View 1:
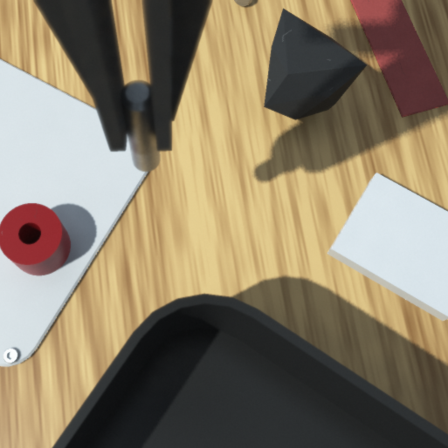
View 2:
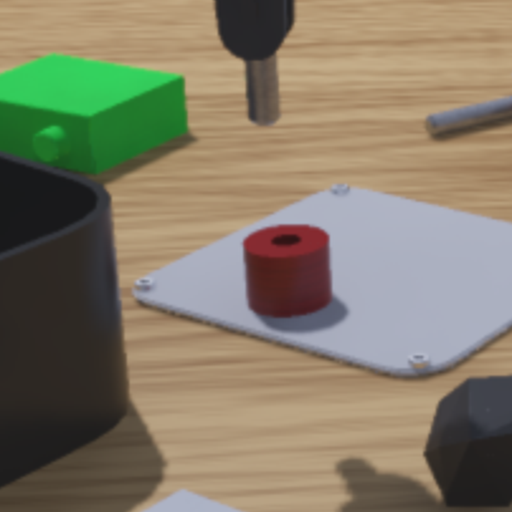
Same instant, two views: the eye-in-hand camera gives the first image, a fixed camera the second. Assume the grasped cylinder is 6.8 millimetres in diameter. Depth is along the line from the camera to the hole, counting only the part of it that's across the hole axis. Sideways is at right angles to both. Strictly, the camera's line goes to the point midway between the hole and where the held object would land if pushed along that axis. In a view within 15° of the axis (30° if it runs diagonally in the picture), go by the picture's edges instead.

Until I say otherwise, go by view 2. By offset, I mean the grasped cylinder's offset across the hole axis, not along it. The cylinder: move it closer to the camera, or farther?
Farther
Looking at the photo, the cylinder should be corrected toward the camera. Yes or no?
No
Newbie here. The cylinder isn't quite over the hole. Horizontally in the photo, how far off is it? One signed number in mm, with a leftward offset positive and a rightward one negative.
+3.0 mm
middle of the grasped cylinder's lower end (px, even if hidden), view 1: (146, 160)
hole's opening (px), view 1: (29, 233)
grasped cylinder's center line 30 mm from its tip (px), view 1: (138, 100)
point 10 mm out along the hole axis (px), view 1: (21, 224)
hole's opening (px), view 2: (286, 240)
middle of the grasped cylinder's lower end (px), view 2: (264, 122)
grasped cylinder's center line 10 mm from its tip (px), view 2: (261, 77)
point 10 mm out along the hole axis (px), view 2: (283, 201)
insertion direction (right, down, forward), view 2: [-0.01, 0.95, 0.32]
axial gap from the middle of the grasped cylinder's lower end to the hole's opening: 43.6 mm
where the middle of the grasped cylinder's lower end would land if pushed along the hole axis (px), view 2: (277, 309)
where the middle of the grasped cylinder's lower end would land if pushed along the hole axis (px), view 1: (154, 216)
